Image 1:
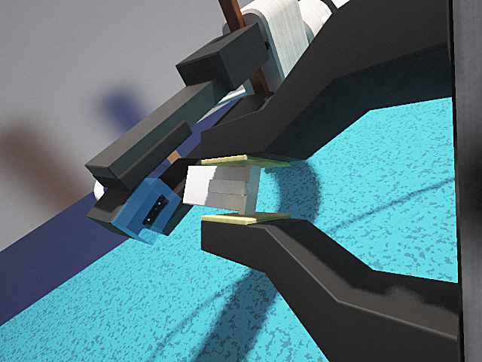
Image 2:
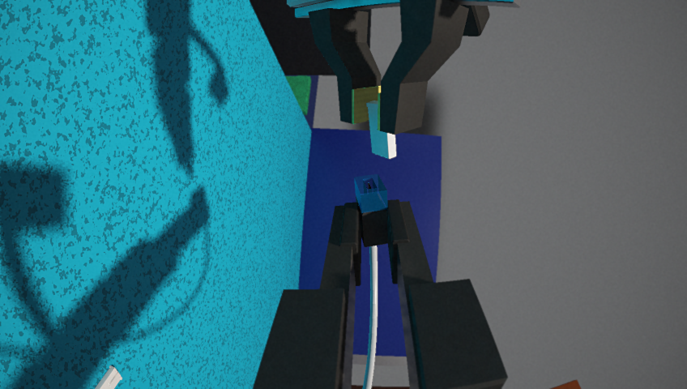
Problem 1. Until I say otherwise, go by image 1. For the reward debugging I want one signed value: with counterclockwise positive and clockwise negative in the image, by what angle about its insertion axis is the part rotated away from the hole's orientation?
27.5°
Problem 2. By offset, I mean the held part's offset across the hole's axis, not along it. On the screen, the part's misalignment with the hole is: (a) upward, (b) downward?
(a) upward
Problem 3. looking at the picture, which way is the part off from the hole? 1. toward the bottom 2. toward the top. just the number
2
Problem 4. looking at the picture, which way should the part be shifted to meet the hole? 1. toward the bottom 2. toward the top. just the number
1
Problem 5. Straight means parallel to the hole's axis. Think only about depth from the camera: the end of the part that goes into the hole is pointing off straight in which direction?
Toward the camera
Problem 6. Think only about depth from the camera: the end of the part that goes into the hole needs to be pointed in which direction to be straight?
Away from the camera
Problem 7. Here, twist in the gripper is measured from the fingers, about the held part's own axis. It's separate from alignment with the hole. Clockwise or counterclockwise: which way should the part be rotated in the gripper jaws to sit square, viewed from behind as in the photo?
Counterclockwise
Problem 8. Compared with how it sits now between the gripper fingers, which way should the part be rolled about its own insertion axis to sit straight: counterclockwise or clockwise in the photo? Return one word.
counterclockwise
